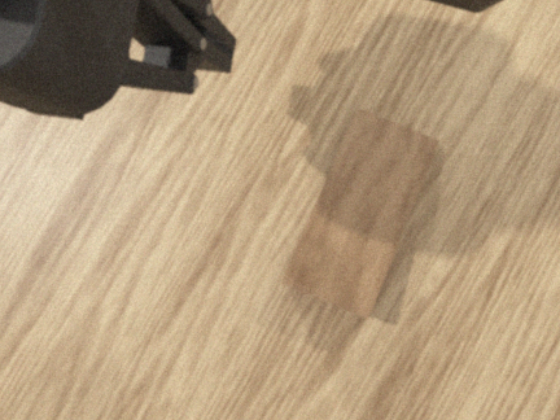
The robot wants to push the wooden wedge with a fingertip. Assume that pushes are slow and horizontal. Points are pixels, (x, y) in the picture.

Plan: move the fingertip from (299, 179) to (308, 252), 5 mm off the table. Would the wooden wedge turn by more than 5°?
Yes
